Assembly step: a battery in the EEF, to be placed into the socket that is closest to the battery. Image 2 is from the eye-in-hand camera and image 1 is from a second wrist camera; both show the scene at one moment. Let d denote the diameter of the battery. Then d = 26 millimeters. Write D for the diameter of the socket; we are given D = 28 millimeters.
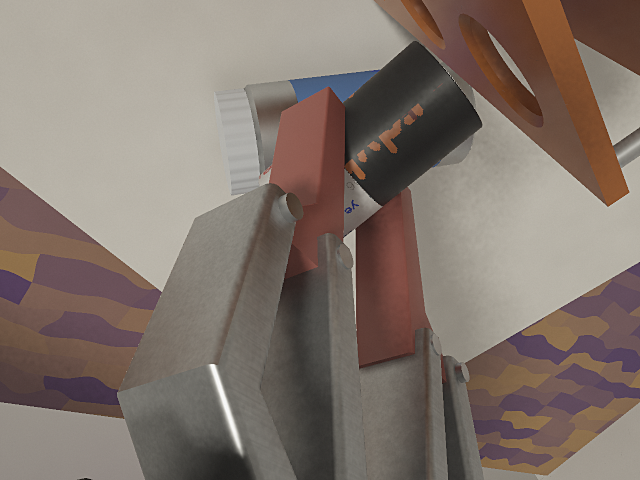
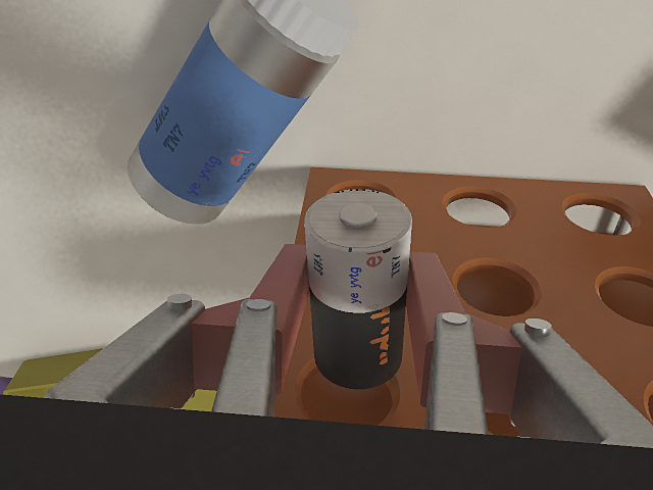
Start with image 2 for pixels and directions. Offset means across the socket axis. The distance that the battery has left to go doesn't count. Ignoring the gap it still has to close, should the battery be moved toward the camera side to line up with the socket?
Yes
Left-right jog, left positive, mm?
2.6 mm
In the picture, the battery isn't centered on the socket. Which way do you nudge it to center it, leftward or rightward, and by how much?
Leftward, 2.6 mm
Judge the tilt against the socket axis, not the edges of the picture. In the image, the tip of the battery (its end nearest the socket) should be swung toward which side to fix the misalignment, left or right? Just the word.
left
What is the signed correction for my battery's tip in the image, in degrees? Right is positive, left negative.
-3°
